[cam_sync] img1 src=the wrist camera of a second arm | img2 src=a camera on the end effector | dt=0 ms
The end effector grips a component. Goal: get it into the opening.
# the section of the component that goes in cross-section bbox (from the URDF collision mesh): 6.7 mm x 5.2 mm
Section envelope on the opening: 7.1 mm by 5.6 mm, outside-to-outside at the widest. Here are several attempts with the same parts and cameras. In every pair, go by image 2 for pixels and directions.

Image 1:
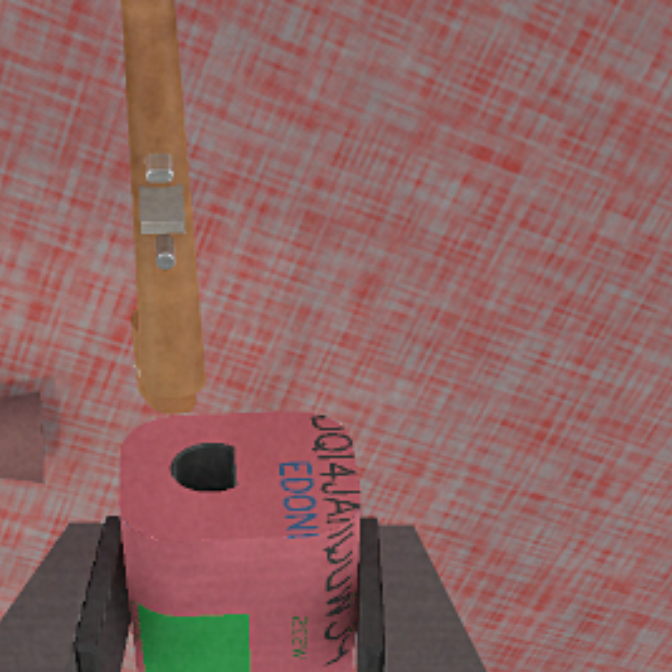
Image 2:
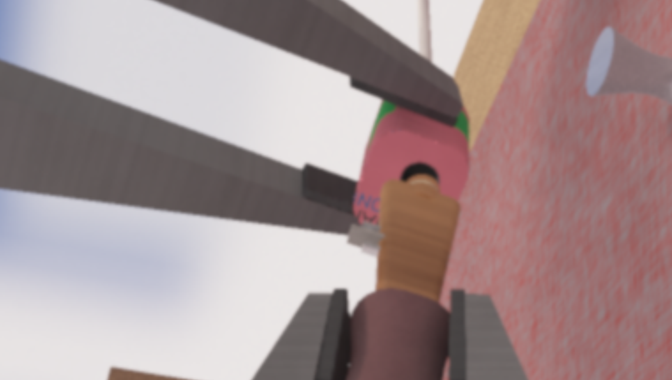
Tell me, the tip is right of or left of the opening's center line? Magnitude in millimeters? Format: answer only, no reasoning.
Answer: Right, 0.7 mm
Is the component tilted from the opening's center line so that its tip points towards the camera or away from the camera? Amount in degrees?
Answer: 0 degrees
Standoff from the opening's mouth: 8.2 mm

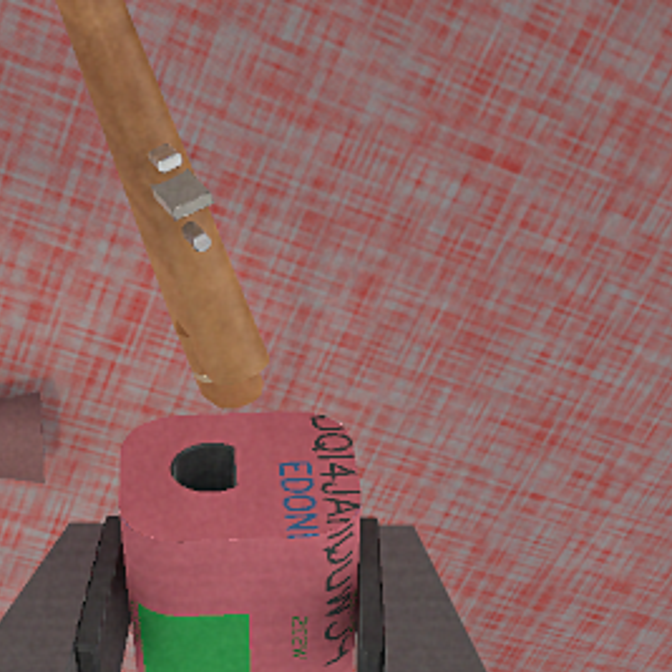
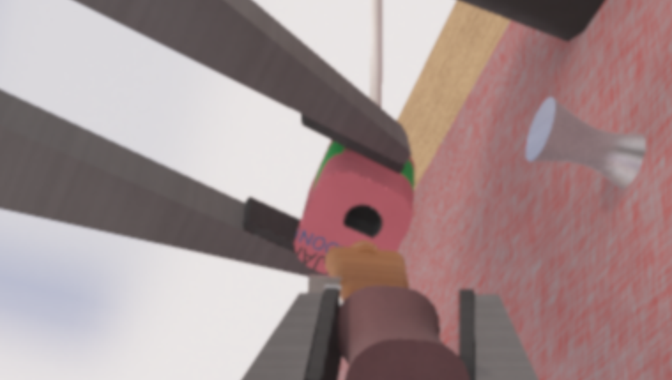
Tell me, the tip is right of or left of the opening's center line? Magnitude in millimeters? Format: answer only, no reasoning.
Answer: Right, 0.9 mm
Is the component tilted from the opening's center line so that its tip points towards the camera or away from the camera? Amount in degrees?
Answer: Away, 15 degrees
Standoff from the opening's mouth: 7.2 mm

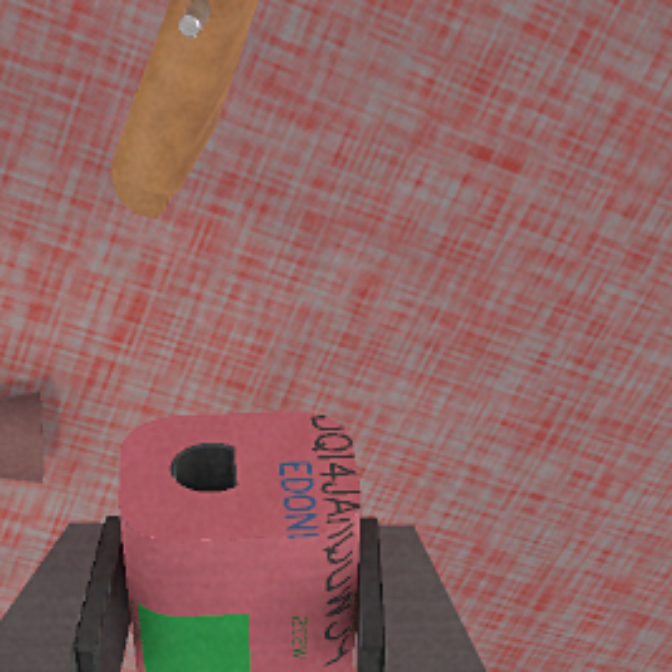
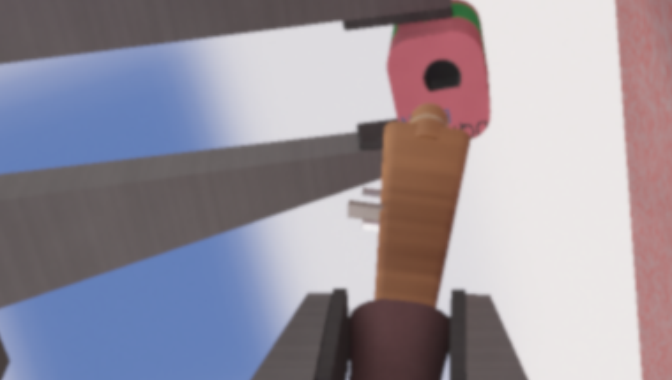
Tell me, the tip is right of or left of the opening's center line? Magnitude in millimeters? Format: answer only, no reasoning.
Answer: Left, 1.8 mm
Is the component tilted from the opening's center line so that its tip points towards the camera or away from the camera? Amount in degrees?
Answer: Towards, 22 degrees
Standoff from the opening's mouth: 28.1 mm
